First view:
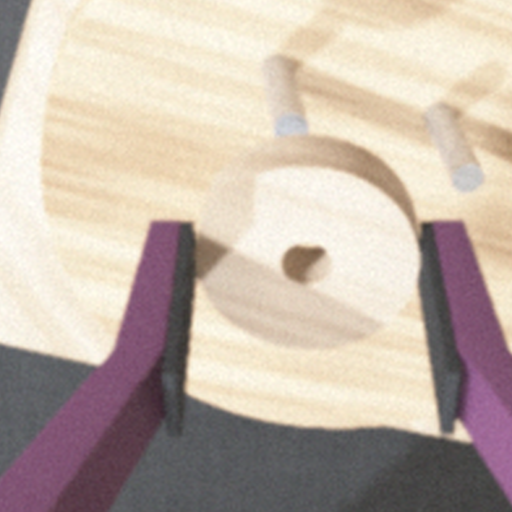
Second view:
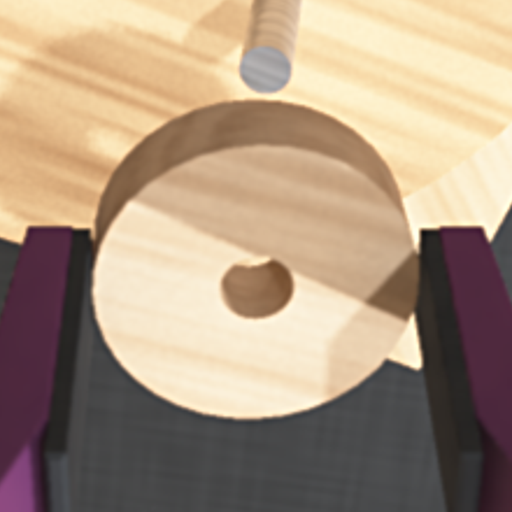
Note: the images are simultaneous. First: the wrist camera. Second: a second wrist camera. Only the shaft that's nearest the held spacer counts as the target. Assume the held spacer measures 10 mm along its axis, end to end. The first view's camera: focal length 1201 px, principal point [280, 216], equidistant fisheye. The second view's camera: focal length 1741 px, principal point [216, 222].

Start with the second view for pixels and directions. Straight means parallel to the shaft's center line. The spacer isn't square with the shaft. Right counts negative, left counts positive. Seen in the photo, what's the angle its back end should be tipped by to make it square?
9.2°
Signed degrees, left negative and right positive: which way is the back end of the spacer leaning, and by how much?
+9.2°
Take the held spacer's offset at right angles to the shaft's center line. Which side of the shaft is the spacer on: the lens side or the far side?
the far side
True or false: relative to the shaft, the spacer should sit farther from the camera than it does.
False
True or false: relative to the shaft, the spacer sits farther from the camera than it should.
True
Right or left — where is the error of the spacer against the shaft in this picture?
Right
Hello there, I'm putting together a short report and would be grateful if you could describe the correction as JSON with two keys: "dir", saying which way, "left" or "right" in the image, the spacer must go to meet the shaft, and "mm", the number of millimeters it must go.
{"dir": "left", "mm": 1.3}
